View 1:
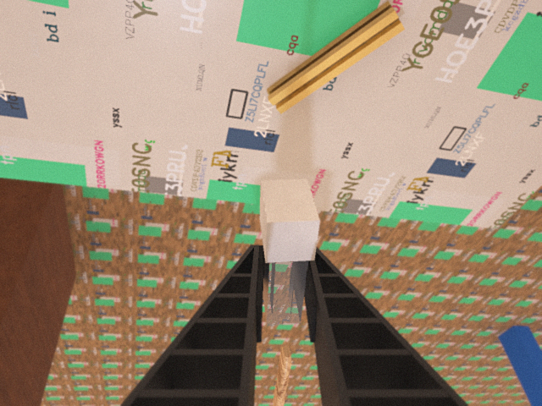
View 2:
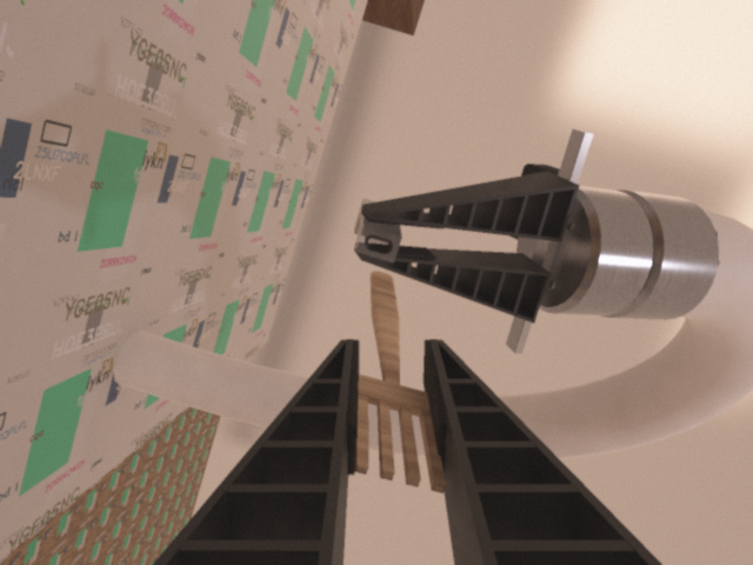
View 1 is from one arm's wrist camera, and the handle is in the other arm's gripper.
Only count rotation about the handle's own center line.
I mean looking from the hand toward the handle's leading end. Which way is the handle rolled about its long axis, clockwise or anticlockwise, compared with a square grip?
Clockwise

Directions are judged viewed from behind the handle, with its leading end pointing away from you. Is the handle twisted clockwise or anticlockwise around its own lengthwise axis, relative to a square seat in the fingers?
Clockwise
